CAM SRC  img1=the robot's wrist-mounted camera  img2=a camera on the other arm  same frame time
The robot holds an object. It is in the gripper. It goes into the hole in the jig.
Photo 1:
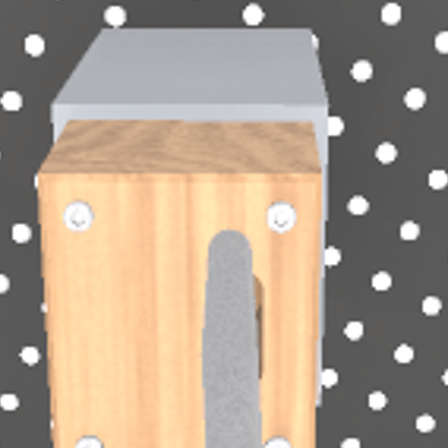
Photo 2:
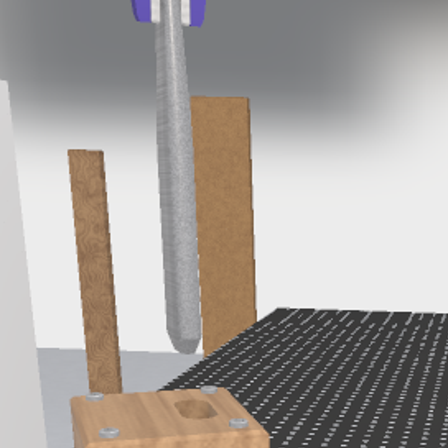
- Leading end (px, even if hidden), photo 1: [232, 284]
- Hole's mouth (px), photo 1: [234, 332]
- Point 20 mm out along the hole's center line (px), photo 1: [232, 382]
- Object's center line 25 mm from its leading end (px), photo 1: [232, 341]
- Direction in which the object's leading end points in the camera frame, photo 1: [0.00, -0.40, 0.91]
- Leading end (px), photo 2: [184, 351]
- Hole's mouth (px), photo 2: [195, 409]
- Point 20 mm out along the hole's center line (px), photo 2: [190, 324]
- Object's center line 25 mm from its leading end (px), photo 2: [179, 244]
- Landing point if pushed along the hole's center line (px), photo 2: [187, 399]
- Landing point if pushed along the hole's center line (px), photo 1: [233, 259]
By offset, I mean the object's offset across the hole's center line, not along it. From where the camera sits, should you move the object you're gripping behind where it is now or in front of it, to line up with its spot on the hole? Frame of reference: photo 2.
In front
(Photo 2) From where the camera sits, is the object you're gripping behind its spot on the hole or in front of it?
Behind
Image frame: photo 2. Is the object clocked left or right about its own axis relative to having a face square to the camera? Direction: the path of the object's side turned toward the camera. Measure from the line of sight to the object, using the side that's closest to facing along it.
Right
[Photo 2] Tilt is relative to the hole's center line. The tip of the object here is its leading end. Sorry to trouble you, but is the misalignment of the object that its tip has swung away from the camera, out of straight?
No
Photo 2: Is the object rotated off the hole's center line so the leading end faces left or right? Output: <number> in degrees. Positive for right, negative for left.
-0.5
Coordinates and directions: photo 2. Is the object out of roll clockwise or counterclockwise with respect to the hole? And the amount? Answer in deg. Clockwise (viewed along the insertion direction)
Counterclockwise, 4.0°
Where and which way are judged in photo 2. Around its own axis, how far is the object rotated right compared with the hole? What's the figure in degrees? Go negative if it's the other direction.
+4.0
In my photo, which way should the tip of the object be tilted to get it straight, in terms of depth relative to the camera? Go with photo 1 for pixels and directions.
Toward the camera
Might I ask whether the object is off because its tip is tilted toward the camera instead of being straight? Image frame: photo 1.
No
